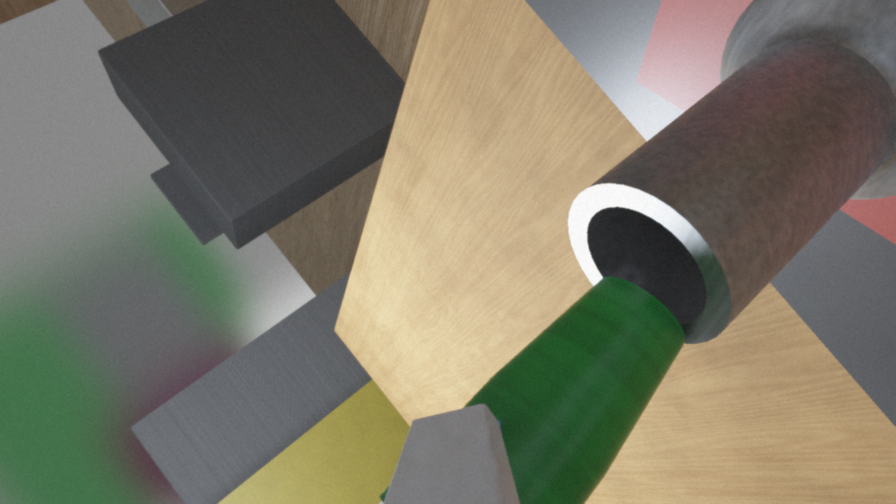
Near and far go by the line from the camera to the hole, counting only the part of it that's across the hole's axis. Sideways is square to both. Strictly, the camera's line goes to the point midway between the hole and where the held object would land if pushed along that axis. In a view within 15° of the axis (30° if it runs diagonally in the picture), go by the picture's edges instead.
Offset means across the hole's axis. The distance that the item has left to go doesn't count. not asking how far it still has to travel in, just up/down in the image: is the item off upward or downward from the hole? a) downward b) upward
a
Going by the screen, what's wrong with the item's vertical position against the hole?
It's low
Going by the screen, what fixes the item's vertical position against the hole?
Bring it higher
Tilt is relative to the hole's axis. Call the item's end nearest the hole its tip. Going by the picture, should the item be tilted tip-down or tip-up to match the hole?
tip-down
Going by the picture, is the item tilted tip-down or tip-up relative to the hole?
tip-up
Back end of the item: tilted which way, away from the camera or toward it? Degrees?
Away from the camera, 8°
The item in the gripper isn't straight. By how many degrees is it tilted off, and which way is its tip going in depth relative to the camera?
8°, tip toward the camera
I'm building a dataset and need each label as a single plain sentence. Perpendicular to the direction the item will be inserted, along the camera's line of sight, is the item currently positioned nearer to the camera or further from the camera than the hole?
It is positioned further from the camera.
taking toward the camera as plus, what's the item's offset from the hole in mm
-6.8 mm
